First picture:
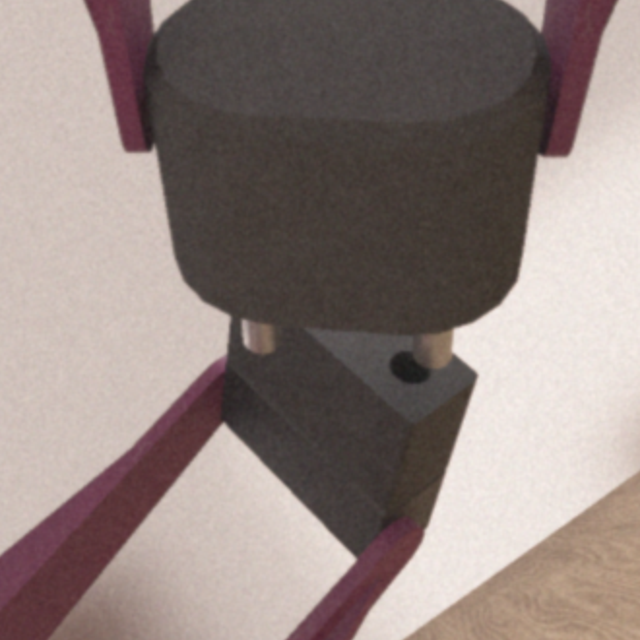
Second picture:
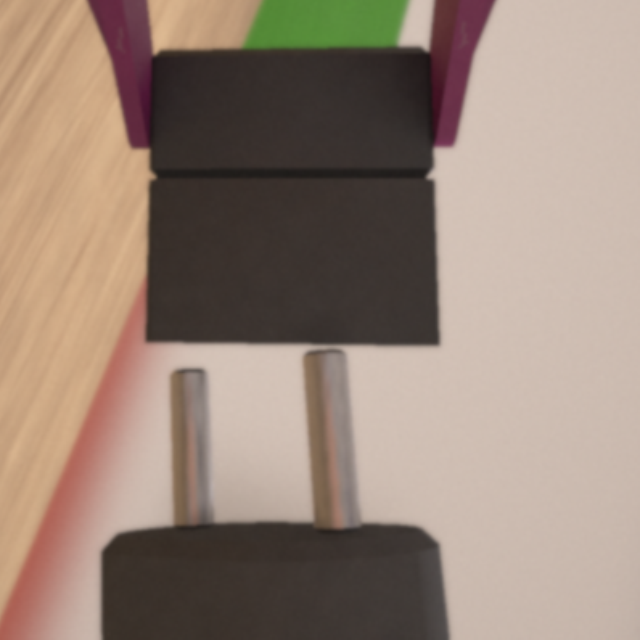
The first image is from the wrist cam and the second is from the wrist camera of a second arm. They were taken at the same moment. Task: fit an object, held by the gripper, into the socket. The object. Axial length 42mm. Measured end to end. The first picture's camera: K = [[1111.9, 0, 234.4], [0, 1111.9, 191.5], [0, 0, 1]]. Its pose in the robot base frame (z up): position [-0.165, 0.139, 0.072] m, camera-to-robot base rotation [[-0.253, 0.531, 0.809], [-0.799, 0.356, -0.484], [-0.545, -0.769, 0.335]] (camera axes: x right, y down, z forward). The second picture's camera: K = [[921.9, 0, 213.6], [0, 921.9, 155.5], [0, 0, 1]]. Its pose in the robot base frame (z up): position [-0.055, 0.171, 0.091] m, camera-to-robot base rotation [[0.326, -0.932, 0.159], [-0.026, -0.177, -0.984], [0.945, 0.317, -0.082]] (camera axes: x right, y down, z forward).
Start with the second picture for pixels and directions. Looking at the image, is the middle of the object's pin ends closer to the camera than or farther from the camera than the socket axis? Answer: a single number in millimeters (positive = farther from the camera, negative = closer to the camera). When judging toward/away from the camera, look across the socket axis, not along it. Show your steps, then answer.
The second picture: tip at (252, 360), socket at (290, 343)
The first picture: tip at (346, 348), socket at (351, 317)
Let g be the gap along the axis, d the offset away from the second picture's camera, and s the offset to the right in the second picture
s ≈ -4.1 mm
In the second picture it looks 1.8 mm out along the axis: 1.0 g - 0.02 d = 1.8
In the first picture it looks 0.1 mm across the axis (right is positive): 0.62 d - 0.79 s = 0.1
Solving: g = 1.7 mm, d = -5.1 mm
Answer: -5.1
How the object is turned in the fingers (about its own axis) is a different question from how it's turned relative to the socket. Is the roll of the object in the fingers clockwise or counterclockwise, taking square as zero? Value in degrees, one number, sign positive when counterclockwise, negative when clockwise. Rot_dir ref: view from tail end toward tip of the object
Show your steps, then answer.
Across its tip, its midline runs from (176, 371) to (341, 348)
Square in the fingers, that would run from (183, 371) to (334, 347)
So it's rolled about 5° clockwise
Answer: -5
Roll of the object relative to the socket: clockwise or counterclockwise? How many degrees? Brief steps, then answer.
Across its tip, its midline runs from (176, 371) to (341, 348)
Matched to the socket, that would run from (140, 366) to (365, 354)
So it's rolled about 40° counterclockwise
Answer: Counterclockwise, 40°
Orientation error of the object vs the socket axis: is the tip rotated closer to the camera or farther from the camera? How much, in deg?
Farther, 8°
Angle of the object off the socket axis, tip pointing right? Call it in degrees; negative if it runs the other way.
-3
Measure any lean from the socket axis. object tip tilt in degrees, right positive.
-3
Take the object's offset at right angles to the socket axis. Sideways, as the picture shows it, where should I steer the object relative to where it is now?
Further right
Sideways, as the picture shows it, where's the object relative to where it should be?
Too far left
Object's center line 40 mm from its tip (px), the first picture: (342, 64)
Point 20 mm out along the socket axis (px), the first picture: (377, 190)
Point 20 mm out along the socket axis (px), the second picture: (291, 538)
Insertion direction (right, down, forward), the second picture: [0.01, -0.98, 0.18]
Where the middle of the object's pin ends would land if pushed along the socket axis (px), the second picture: (252, 344)
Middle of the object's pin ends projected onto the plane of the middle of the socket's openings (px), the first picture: (344, 357)
